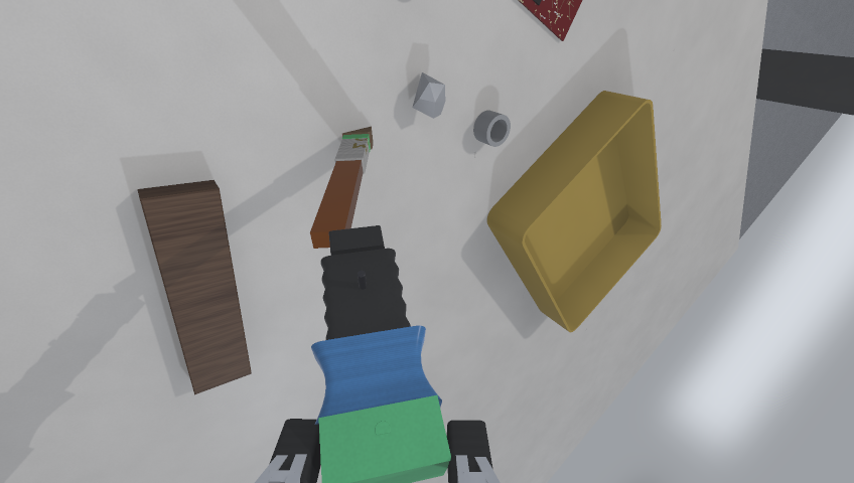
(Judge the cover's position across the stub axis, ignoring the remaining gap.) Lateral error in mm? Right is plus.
8.7 mm
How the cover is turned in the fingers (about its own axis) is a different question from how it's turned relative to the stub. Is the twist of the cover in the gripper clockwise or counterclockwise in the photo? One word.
clockwise
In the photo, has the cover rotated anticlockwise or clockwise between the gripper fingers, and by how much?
It has rotated 3° clockwise between the fingers.
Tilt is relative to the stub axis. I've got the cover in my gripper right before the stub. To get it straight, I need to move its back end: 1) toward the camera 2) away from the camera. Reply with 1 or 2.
1
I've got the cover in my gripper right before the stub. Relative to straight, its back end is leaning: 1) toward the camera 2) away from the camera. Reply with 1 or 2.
2
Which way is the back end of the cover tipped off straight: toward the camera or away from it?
The back end is tipped away from the camera.
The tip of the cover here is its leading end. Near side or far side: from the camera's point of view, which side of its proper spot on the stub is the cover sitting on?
Near side
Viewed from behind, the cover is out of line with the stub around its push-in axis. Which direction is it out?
Clockwise
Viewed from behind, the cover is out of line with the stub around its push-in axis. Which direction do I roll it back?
Counterclockwise
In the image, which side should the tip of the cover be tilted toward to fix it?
Right
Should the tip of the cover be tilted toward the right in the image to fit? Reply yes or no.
yes
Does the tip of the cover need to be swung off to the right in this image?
Yes.
